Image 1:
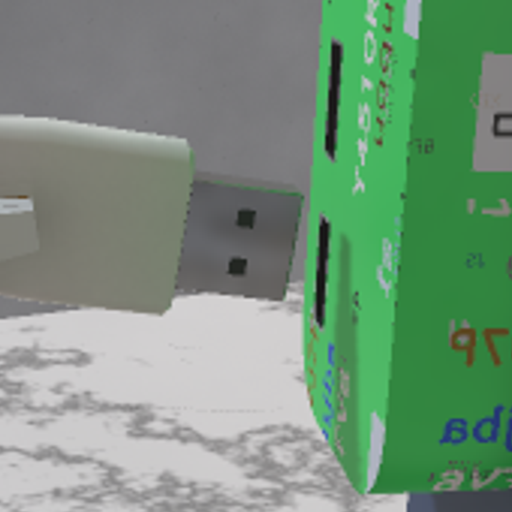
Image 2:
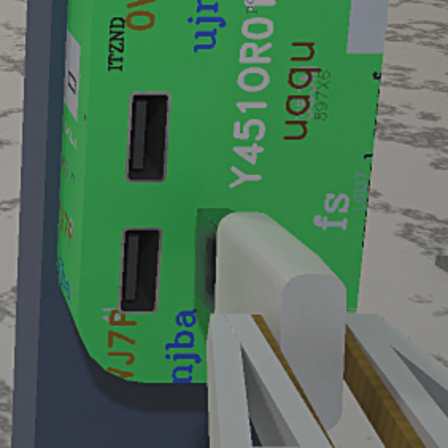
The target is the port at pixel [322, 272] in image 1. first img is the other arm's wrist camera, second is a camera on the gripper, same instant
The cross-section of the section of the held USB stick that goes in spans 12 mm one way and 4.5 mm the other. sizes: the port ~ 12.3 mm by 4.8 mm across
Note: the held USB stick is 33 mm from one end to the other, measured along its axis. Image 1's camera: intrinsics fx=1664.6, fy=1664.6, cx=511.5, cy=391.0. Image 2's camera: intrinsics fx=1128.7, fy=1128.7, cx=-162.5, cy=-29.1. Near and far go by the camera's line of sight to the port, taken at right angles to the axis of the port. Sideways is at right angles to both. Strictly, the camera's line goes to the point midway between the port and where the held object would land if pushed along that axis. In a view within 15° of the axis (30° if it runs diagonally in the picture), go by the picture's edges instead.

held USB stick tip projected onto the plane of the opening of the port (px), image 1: (341,244)
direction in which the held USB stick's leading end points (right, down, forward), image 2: [0.00, -0.09, 1.00]
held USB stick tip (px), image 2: (211,251)
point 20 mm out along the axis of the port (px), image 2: (182,346)
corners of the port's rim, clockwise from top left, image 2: (124,229), (159,229), (154,311), (120,311)
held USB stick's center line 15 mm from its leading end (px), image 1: (149,224)
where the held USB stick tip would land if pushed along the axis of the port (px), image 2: (198,233)
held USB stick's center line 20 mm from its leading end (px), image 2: (267,308)
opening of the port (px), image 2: (139,270)
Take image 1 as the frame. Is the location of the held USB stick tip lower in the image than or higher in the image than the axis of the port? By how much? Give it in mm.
higher, 3.1 mm
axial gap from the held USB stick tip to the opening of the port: 5.5 mm
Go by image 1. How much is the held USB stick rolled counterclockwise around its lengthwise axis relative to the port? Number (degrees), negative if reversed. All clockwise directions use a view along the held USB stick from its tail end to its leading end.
0.0
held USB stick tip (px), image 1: (290,243)
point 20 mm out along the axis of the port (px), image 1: (142,271)
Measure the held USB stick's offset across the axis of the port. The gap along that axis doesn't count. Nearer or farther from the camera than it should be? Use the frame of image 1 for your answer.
nearer
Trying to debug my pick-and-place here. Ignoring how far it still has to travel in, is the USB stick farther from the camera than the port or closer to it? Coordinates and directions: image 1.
Closer
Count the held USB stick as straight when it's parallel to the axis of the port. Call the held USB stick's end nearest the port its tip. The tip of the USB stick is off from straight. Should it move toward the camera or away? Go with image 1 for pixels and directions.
toward
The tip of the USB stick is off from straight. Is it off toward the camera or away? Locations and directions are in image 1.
away
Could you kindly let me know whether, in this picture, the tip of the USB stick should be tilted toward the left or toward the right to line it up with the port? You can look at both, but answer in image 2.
The tip should be tilted toward the right.
